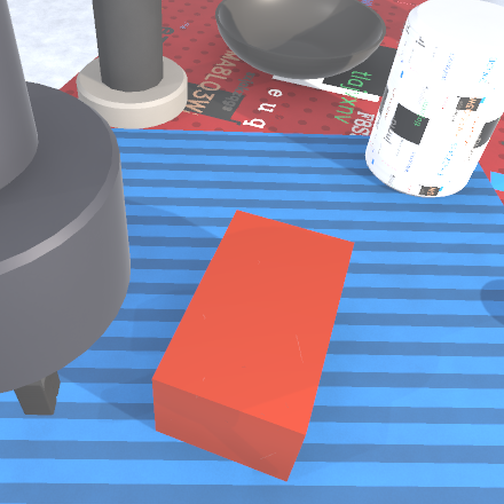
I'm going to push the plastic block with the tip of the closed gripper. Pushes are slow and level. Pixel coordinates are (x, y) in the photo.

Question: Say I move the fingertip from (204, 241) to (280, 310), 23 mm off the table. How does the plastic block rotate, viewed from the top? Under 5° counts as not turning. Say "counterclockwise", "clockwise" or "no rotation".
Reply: clockwise
